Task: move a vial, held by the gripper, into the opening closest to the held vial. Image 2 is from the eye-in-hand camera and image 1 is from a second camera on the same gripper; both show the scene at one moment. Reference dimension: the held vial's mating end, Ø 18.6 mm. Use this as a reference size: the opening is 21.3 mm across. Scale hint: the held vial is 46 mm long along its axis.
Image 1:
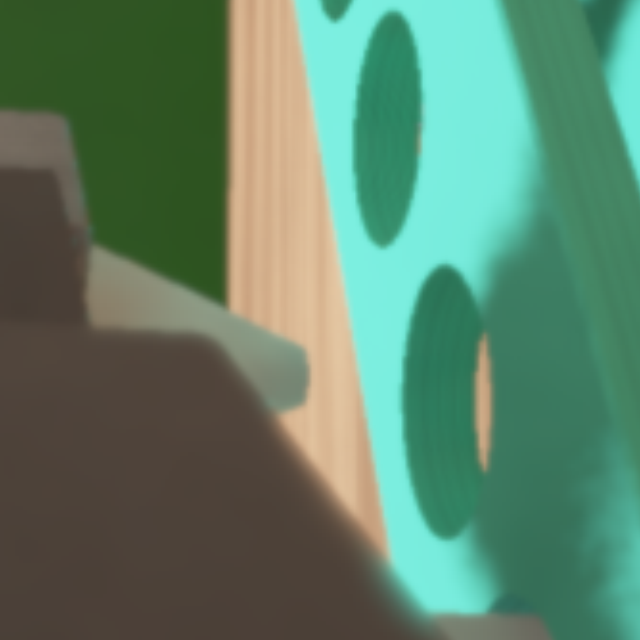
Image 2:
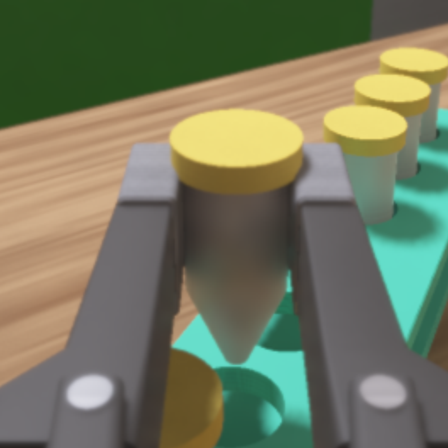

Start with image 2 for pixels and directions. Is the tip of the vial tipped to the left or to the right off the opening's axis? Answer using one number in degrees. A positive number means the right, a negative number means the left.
0.0

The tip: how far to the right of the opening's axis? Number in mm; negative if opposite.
1

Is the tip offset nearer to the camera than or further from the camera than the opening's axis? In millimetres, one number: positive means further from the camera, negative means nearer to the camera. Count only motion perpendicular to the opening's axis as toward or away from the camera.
0
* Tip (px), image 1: (302, 376)
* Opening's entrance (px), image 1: (442, 400)
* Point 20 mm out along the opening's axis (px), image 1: (187, 387)
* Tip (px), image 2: (236, 356)
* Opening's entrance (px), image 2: (230, 404)
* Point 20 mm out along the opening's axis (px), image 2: (229, 319)
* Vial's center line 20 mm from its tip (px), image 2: (236, 267)
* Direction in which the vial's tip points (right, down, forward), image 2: [0.00, 0.93, 0.37]
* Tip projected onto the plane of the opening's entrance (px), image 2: (236, 402)
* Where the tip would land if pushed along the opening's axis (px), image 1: (443, 383)
